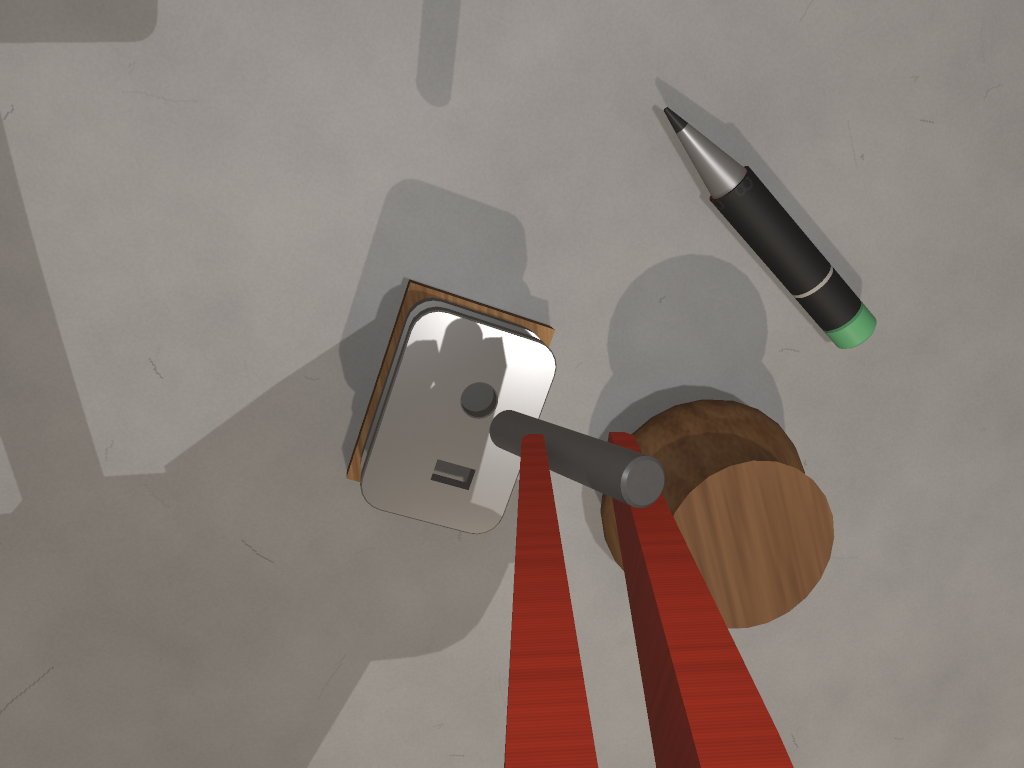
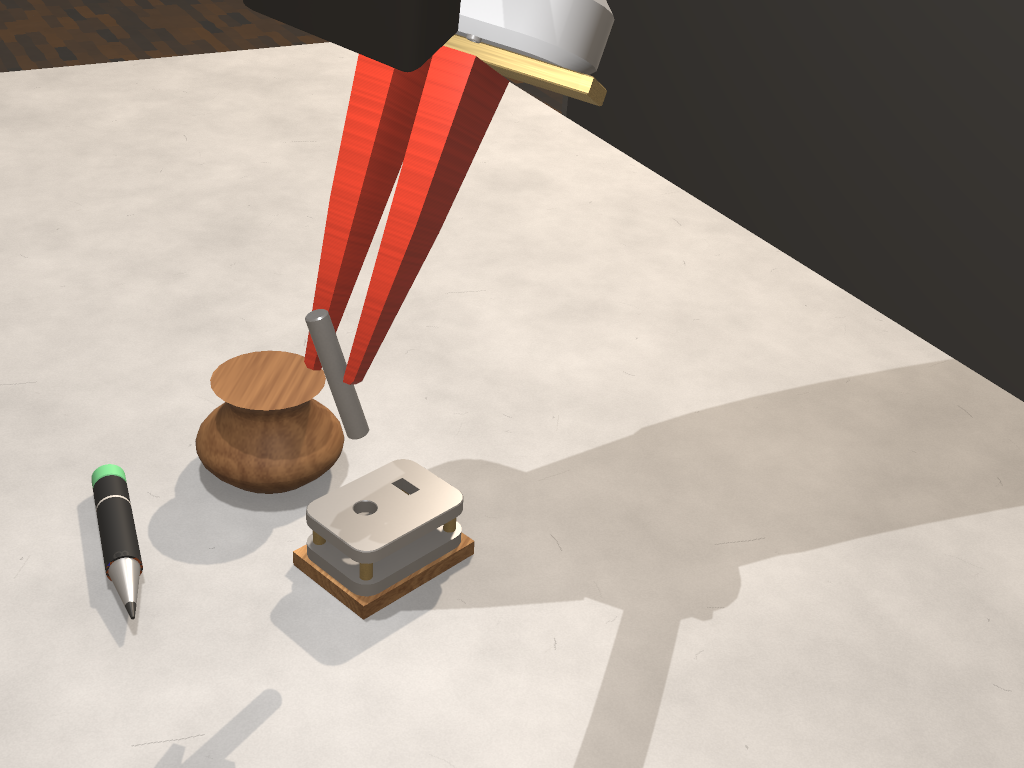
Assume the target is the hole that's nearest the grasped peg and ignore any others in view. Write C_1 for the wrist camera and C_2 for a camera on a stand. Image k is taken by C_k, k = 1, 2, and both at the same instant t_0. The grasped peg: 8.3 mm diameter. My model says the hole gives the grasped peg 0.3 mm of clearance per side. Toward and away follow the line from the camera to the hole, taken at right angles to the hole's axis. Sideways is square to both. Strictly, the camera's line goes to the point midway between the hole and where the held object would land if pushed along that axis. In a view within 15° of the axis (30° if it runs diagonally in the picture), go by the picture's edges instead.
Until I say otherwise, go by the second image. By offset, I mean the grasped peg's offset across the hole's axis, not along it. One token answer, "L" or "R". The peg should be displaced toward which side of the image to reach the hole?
R

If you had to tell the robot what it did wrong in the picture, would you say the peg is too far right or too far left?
I'd say it's too far left.

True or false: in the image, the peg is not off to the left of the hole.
False

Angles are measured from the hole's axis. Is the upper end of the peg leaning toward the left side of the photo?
Yes

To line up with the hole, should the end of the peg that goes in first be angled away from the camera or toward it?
away

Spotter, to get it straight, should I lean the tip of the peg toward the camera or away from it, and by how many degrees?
Away from the camera, 3°

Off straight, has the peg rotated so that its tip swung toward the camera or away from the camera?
Toward the camera

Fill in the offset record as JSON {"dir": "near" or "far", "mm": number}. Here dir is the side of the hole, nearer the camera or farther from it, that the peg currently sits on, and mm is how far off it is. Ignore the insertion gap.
{"dir": "near", "mm": 2.3}

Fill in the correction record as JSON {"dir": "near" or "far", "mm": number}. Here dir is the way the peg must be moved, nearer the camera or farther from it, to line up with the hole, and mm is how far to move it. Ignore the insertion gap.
{"dir": "far", "mm": 2.3}
